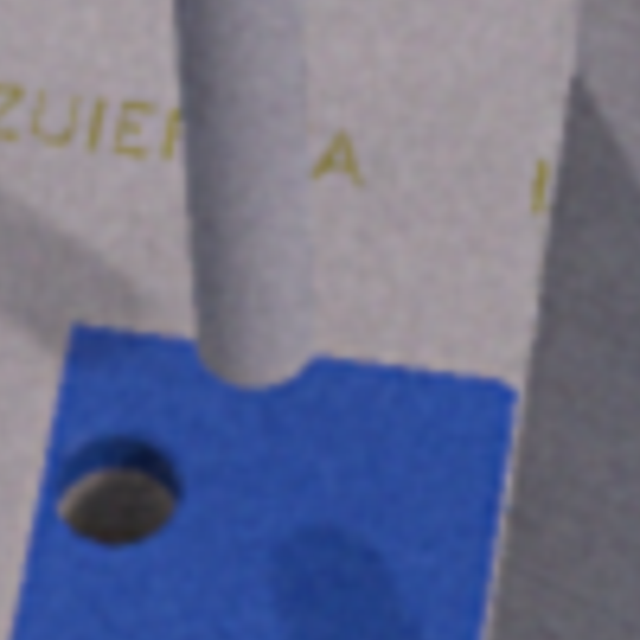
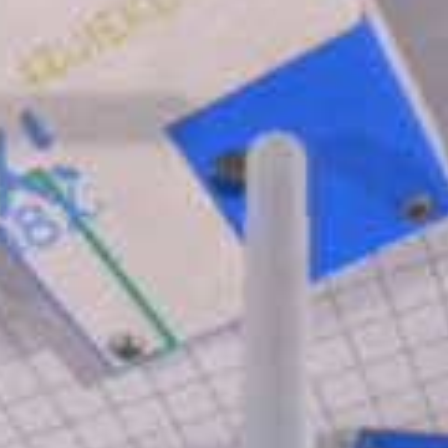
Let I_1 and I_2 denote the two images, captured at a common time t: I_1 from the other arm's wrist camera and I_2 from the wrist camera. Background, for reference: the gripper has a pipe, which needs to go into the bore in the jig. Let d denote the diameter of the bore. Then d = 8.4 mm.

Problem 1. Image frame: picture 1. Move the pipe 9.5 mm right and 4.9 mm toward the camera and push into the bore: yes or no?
No. That move goes the wrong way. Swing the pipe's tail end 7 degrees toward the camera, pivoting on its tip. Shift the pipe 9.5 mm left and 4.9 mm toward the camera. Then slide it straight in.
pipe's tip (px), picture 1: [255, 339]
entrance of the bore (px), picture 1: [115, 487]
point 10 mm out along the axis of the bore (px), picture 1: [111, 412]
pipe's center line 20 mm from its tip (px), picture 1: [245, 140]
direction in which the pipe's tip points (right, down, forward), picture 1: [0.03, 0.54, 0.84]
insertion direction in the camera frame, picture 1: [0.00, 0.43, 0.90]
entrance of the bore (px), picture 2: [237, 176]
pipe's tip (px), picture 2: [276, 158]
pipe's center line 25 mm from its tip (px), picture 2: [276, 264]
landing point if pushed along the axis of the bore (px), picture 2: [268, 113]
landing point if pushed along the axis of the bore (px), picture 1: [255, 419]
